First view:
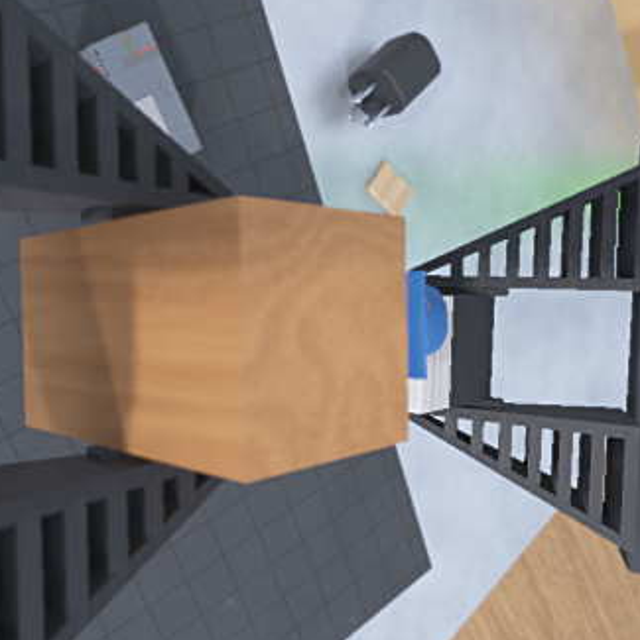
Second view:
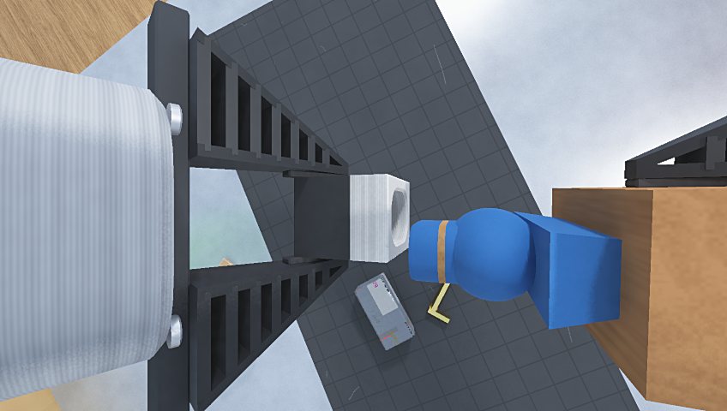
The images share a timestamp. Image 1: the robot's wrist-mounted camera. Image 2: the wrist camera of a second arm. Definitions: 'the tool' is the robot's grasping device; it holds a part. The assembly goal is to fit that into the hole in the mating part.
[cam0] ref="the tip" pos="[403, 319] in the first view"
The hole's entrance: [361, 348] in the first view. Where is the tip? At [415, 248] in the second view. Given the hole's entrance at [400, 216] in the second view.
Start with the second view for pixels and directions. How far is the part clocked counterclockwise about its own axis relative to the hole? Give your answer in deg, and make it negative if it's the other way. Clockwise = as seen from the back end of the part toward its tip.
3.4
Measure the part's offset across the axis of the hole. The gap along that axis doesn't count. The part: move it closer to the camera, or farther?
Farther
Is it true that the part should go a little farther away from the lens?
Yes
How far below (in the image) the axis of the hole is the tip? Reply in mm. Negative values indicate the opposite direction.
8
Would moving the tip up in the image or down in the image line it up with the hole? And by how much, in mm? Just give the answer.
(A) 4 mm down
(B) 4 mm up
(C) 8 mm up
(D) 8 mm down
C
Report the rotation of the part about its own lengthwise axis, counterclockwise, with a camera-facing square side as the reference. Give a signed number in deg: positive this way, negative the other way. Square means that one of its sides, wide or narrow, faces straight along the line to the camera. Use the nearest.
11.5
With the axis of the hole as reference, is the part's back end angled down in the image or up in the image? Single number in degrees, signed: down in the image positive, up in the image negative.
0.0
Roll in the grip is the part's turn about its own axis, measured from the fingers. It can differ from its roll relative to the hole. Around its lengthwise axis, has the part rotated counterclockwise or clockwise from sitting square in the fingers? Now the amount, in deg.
0.0 deg
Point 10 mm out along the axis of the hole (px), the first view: [328, 351]
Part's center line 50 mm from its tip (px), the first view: [176, 331]
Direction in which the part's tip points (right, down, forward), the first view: [0.73, -0.03, 0.68]
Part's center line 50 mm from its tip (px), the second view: [690, 261]
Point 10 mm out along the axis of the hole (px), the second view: [435, 216]
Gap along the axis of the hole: 7 mm
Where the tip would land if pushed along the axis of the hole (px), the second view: [387, 246]
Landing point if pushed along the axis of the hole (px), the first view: [425, 318]
